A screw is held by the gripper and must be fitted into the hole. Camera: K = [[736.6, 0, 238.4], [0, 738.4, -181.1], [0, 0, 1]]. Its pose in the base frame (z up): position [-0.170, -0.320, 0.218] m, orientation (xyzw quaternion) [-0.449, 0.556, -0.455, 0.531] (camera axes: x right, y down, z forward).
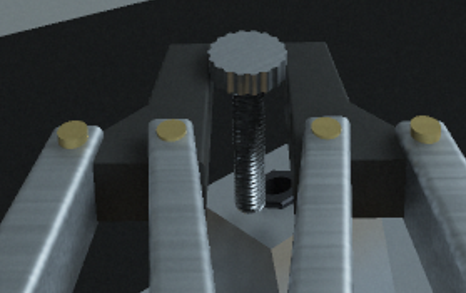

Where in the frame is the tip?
[250, 203]

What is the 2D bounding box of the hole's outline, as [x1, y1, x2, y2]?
[260, 176, 293, 194]

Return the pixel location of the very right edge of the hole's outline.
[292, 182]

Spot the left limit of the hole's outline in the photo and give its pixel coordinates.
[260, 189]

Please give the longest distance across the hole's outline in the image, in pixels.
33 px

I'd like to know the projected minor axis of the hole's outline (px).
17 px

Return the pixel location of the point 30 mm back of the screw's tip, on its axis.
[247, 65]

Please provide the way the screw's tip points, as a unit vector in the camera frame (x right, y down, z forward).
[0.02, 0.97, 0.25]

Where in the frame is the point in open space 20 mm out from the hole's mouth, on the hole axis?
[259, 89]

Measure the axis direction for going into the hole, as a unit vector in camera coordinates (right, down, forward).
[0.18, 0.98, 0.02]

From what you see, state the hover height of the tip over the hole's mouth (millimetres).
2 mm

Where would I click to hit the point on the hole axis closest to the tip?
[275, 177]

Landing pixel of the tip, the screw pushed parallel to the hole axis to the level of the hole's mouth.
[251, 212]

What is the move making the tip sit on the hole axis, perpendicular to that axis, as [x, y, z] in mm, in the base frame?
[7.8, -5.6, 0.0]

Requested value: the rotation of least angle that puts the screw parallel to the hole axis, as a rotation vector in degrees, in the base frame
[-9, 14, 0]

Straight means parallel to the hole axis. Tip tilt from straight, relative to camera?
14° away from the camera.

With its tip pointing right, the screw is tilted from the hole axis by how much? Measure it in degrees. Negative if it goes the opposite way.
-8

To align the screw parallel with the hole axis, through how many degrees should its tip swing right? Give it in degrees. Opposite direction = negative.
8

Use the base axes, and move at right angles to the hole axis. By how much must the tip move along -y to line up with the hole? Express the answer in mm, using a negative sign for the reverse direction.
6

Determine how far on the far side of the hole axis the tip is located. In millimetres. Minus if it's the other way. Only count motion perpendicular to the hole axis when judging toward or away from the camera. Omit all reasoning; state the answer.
-8

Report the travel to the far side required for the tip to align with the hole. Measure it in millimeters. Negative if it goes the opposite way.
8

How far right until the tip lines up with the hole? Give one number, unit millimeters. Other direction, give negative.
6

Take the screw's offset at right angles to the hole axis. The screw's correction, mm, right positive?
6 mm

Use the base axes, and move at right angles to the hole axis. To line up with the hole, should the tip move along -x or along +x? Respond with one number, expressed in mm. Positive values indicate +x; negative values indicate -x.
8
